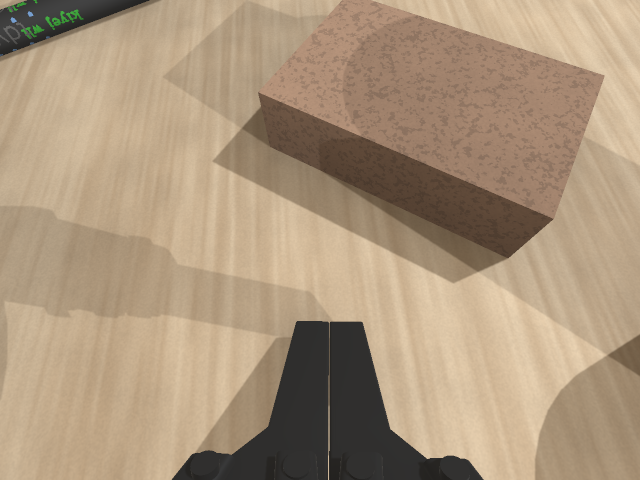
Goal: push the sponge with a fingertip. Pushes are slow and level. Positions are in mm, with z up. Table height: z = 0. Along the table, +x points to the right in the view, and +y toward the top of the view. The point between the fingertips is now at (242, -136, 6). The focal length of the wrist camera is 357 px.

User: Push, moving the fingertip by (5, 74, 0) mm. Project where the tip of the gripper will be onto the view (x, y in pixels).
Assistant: (341, 141)

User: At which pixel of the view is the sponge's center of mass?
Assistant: (421, 114)

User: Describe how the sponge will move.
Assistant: It slides, and turns clockwise by about 15° (seen from above).
